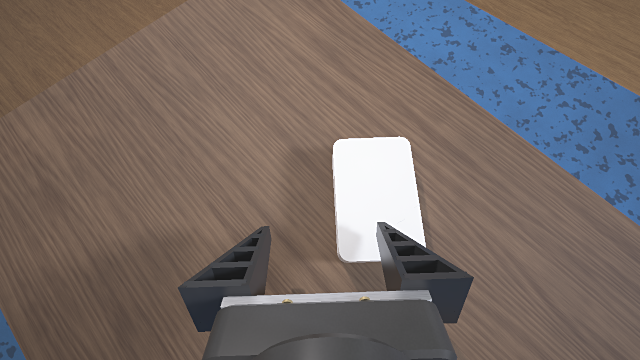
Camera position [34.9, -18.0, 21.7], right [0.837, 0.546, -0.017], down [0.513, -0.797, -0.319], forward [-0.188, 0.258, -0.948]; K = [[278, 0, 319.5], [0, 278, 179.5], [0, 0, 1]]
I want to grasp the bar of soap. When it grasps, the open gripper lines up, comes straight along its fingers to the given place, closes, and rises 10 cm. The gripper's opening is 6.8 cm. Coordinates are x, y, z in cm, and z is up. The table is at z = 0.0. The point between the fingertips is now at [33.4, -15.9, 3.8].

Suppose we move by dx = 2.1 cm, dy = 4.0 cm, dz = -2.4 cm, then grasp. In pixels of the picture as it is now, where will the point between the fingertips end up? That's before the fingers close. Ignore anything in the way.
[376, 204]

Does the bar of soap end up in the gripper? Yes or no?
Yes
